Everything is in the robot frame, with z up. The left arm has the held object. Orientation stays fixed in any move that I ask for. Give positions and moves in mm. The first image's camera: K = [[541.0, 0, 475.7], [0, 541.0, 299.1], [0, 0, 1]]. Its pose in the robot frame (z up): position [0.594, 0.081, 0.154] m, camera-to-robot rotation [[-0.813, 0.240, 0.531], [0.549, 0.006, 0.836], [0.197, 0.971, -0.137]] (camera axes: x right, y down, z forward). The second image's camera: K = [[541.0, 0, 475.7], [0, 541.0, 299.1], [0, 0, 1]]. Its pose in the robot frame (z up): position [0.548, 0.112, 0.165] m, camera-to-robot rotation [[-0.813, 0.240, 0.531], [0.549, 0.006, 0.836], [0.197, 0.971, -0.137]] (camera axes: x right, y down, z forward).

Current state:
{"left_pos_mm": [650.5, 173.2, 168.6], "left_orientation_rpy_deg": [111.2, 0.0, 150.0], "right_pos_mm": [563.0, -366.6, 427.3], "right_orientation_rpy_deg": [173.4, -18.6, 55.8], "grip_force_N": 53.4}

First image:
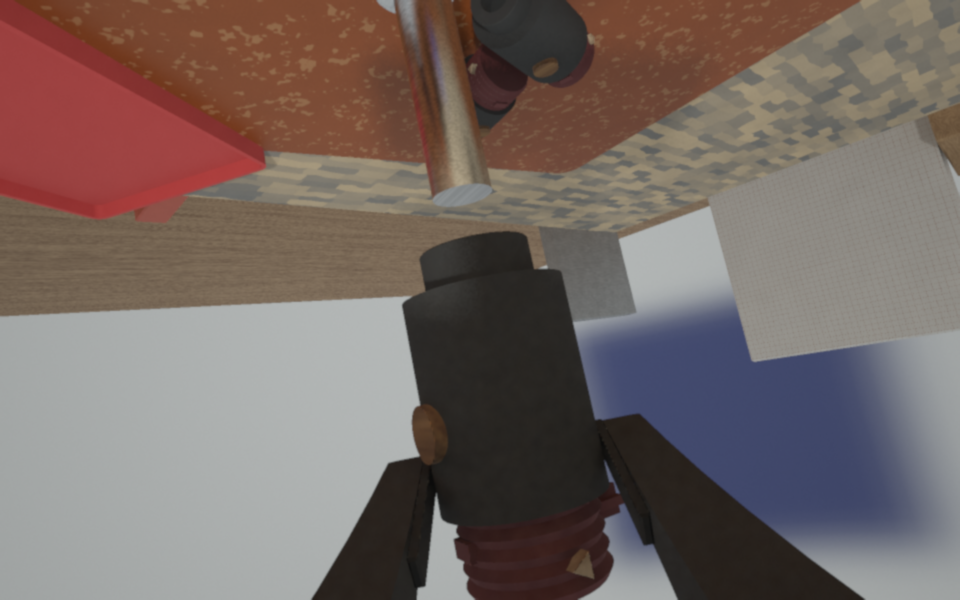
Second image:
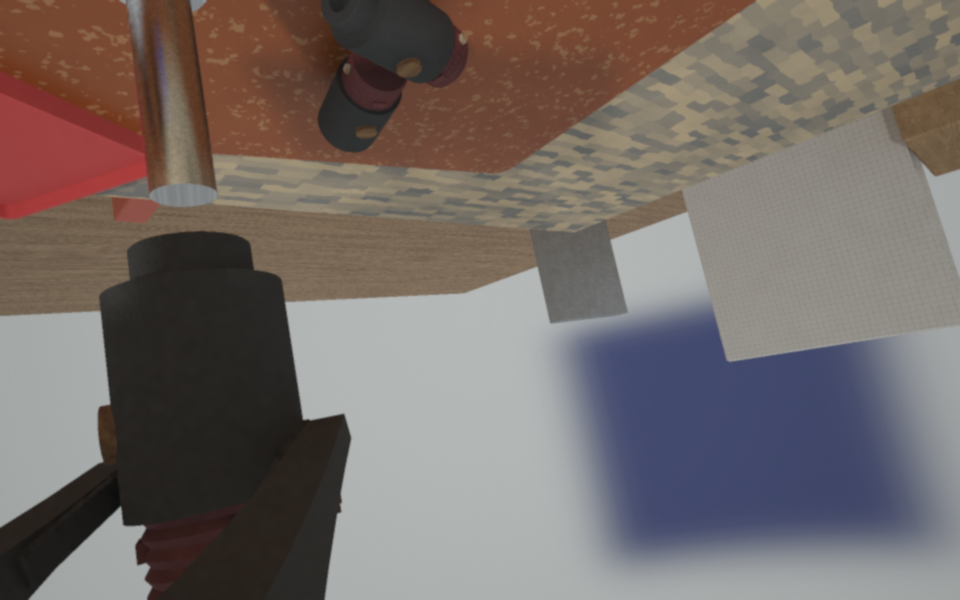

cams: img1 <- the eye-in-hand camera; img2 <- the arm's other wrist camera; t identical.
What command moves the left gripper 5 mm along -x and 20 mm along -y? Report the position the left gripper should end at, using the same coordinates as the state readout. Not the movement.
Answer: [645.5, 153.2, 168.6]
